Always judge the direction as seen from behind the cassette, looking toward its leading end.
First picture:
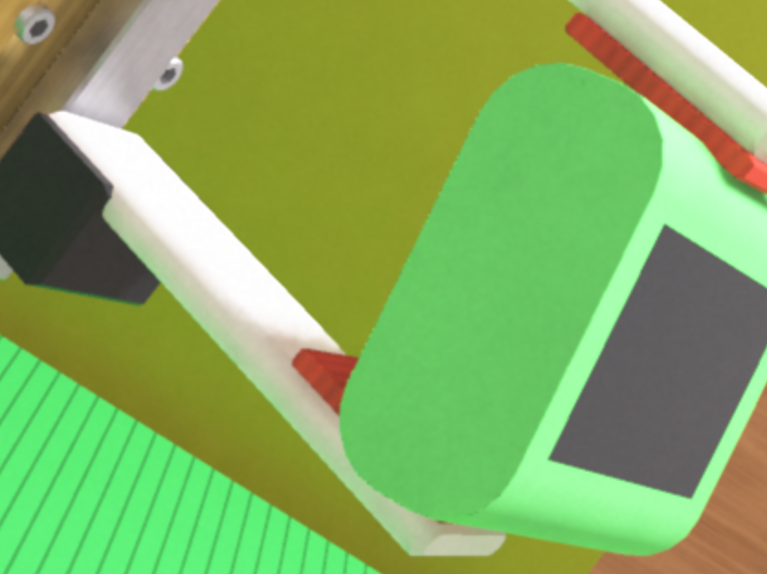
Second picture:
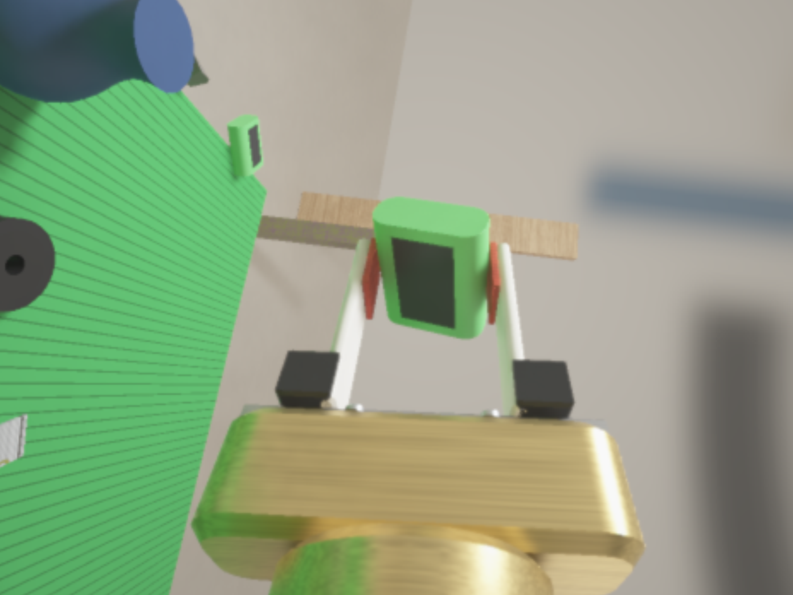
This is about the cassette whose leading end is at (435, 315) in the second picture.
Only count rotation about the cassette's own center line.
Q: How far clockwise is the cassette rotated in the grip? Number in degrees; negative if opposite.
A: +17
